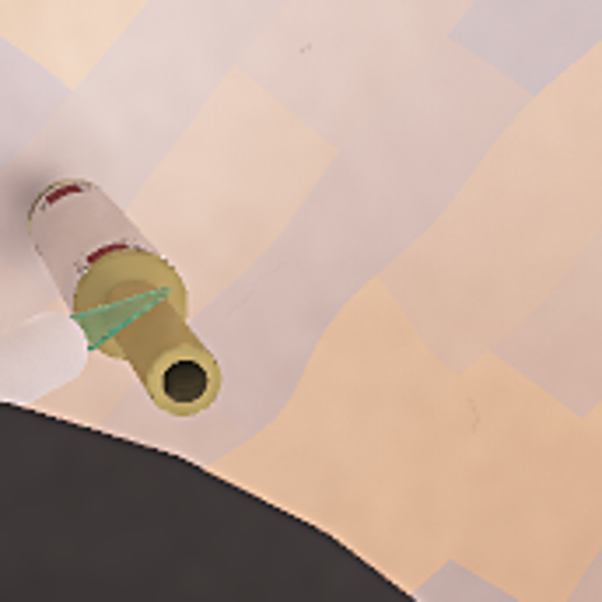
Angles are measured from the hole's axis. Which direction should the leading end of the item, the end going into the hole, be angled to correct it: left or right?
left

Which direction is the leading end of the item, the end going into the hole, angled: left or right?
right

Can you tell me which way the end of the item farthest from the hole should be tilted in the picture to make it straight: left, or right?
Right

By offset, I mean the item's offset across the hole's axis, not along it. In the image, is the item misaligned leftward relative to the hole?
Yes

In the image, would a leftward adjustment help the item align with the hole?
No

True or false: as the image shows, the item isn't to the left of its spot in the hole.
False

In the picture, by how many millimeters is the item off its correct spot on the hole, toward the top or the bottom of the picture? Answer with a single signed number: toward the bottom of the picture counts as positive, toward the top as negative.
-13.4 mm

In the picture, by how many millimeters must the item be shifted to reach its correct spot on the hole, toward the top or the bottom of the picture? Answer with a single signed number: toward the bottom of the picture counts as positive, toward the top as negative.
+13.4 mm

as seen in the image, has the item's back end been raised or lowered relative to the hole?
it's been raised.
